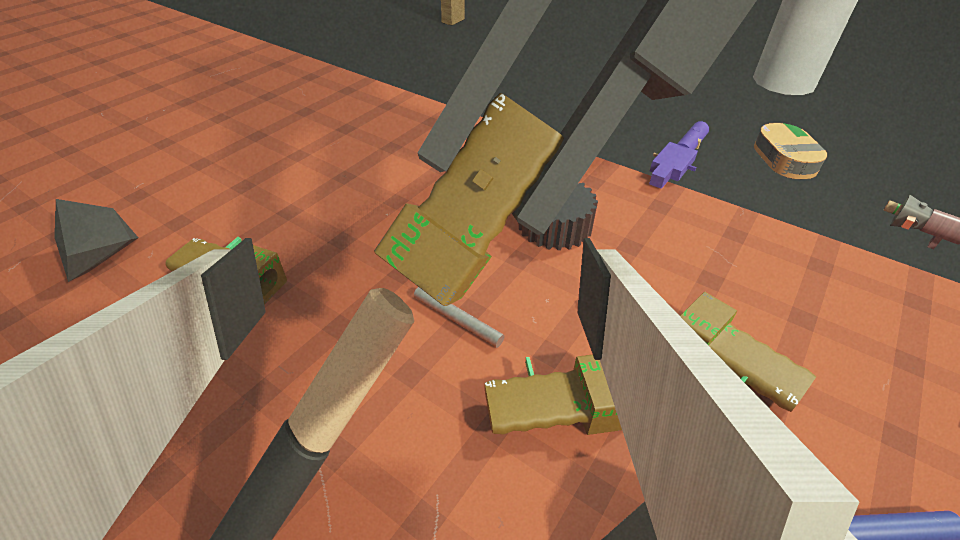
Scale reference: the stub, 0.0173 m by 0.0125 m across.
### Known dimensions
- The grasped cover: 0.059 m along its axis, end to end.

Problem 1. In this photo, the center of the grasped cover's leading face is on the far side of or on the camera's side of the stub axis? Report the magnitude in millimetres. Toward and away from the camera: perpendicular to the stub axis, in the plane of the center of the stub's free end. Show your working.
Leading end at x=419, y=276, stub at x=395, y=300
Gap along the axis ≈ 7.8 mm
Pushed straight on, it lands at x=406, y=296
Its miss has a component of 9.9 px away from the camera
Scale that way ≈ 1.01 px/mm
Offset = 9.9 / 1.01 = 9.8 mm
Answer: far side, 9.8 mm

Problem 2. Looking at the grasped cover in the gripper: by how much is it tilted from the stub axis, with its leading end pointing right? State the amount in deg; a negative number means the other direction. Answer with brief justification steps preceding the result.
Leading end at x=419, y=276
50 mm back along its center line: x=513, y=142
If it were straight, that would be at x=509, y=139
The difference has a component of 5.2 px right
At about 3.37 px/mm, that's 5.2 / 3.37 = 1.5 mm
Its back end leans asin(1.5 / 50) = 2° that way, so its leading end points left
Answer: -2

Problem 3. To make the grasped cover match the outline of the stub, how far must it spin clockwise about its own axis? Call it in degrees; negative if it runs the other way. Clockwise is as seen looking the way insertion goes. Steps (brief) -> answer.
Across its leading end, its midline runs from x=385, y=250 to x=454, y=302
Matched to the stub, that would run from x=396, y=252 to x=445, y=302
So it's rolled about 27° counterclockwise
Answer: +27

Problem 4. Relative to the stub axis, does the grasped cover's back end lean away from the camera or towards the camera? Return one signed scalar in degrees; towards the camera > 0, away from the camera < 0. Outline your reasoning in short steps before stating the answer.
If it were straight, the grasped cover would be seen about 75° from end-on
It's seen about 76° from end-on
Its back end leans 76 - 75 = 1° away from the camera, so its leading end points towards the camera
Answer: -1

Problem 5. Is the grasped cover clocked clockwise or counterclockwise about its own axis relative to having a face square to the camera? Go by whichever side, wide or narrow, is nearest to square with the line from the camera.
clockwise

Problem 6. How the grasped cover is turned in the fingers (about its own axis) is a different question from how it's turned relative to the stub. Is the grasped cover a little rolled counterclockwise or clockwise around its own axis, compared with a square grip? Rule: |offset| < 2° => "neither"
clockwise
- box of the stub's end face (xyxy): [379, 287, 411, 314]
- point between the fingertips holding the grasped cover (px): x=478, y=194
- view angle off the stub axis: 72°
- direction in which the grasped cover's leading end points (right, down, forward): [-0.58, 0.80, 0.16]
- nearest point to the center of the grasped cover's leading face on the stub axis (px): x=409, y=279
